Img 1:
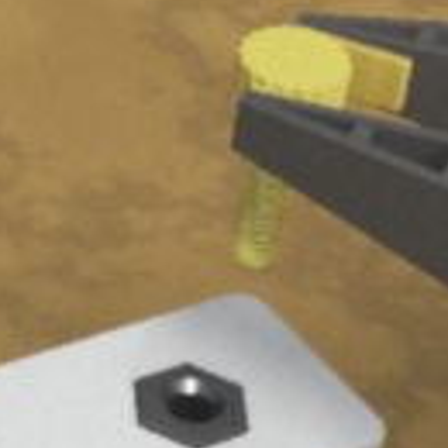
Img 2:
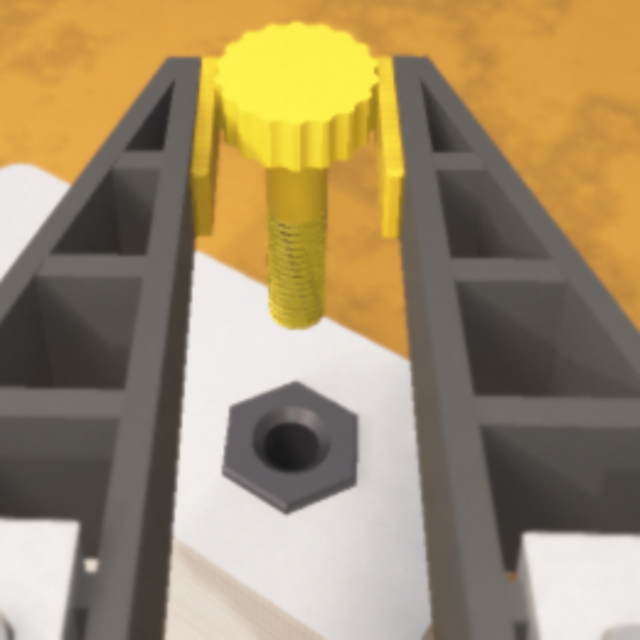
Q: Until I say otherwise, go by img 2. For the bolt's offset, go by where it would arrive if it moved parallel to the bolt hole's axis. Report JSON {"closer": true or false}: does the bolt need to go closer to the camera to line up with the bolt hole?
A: {"closer": false}

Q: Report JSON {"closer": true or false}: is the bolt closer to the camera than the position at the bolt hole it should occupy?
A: {"closer": true}

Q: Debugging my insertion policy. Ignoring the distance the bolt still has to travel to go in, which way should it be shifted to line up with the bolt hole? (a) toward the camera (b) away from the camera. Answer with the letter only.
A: b

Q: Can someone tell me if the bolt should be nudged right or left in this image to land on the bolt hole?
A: It should be nudged left.

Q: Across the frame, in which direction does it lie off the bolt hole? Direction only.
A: right
